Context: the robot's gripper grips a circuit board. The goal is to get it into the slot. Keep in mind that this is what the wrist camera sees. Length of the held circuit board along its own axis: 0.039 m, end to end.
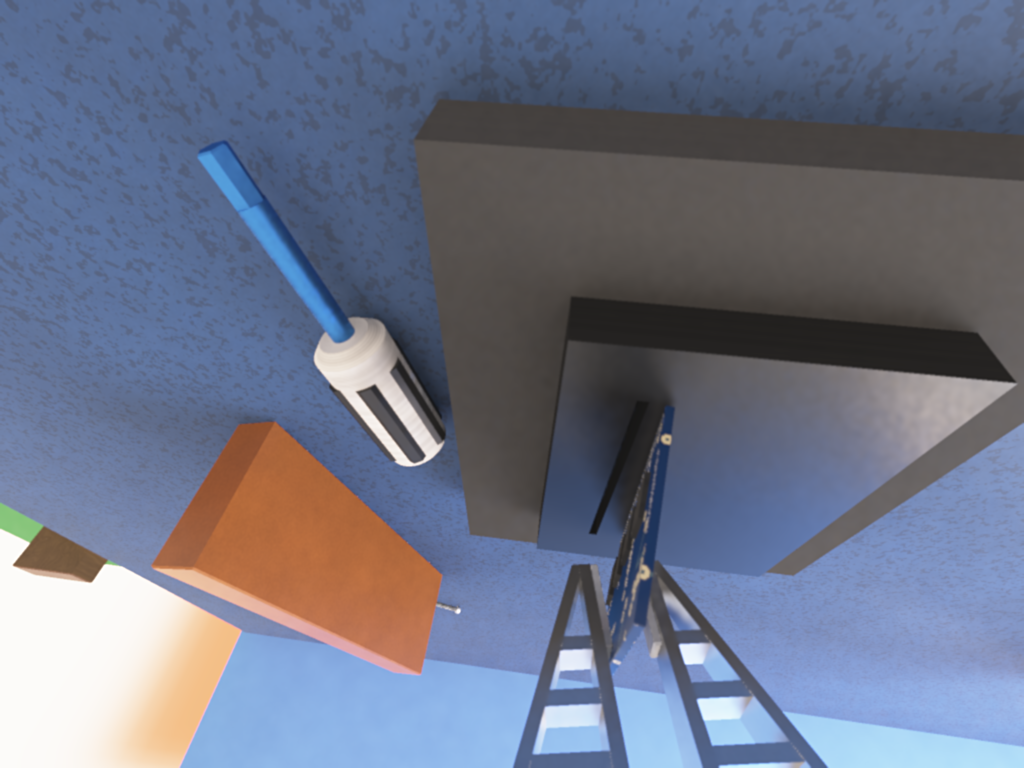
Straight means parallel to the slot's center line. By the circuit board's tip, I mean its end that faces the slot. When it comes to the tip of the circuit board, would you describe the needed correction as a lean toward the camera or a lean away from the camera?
Toward

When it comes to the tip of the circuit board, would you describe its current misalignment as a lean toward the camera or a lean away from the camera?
Away

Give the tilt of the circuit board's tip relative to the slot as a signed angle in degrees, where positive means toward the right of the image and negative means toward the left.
+11°

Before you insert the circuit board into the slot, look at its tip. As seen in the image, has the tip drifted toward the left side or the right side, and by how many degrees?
The right side, 11 degrees

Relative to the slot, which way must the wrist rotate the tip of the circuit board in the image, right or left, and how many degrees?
Left, 11 degrees

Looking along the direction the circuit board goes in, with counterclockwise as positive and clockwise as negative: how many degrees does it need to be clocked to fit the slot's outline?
-3°

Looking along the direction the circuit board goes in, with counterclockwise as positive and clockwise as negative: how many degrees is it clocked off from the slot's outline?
3°

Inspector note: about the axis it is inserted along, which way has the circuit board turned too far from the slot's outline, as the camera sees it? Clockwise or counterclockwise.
counterclockwise

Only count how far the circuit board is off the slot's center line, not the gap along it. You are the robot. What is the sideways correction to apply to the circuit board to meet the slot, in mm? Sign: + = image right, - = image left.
-6.8 mm

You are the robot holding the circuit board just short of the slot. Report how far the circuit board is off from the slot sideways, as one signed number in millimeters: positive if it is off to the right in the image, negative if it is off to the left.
+6.8 mm

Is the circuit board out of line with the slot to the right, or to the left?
right
